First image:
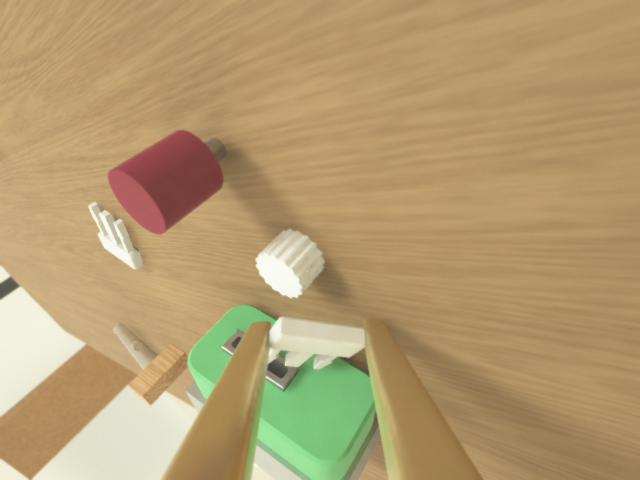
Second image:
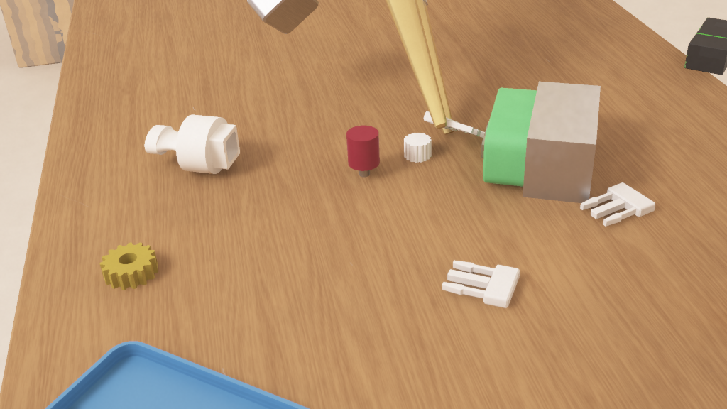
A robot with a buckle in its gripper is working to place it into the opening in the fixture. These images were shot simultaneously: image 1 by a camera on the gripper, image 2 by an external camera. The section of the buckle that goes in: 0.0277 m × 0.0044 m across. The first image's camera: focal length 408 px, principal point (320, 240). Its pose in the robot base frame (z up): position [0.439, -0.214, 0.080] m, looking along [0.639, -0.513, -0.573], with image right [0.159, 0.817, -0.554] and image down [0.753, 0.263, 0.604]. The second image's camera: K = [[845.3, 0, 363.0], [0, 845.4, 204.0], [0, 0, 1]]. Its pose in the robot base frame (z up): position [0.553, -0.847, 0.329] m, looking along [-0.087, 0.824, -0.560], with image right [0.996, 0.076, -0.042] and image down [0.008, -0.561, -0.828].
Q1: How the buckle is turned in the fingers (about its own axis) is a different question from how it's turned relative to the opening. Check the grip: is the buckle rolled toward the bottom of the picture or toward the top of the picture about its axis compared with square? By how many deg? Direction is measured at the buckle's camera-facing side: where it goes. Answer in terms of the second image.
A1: Down, 2°
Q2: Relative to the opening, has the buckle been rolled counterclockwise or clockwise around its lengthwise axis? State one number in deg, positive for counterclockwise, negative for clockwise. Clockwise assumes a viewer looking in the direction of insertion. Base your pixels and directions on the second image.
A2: 35
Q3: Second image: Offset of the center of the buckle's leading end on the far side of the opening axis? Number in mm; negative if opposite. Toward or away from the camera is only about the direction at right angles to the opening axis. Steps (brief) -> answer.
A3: The second image: leading end at (479, 133), opening at (484, 139)
The first image: leading end at (291, 361), opening at (259, 356)
Let g be the gap along the axis, d the offset away from the second image's camera, and s the offset downward in the second image
s ≈ -4.3 mm
In the second image it looks 4.3 mm out along the axis: 0.99 g - 0.1 d = 4.3
In the first image it looks 12.2 mm across the axis (right is positive): 0.93 d + 0.37 s = 12.2
Solving: g = 5.8 mm, d = 14.8 mm
So: 14.8
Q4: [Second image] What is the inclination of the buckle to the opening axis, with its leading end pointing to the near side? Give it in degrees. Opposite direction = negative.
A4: 21
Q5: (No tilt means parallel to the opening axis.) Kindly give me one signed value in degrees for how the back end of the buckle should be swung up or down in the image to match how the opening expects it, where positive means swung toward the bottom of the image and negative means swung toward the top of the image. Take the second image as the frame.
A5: +11°
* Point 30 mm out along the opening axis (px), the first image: (250, 318)
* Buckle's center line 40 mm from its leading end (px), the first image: (323, 332)
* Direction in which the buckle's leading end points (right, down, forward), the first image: [-0.33, 0.49, 0.81]
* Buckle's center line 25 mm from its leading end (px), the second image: (450, 124)
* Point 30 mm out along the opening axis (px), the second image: (443, 135)
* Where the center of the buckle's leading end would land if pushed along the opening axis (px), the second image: (487, 133)
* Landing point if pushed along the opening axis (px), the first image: (292, 368)
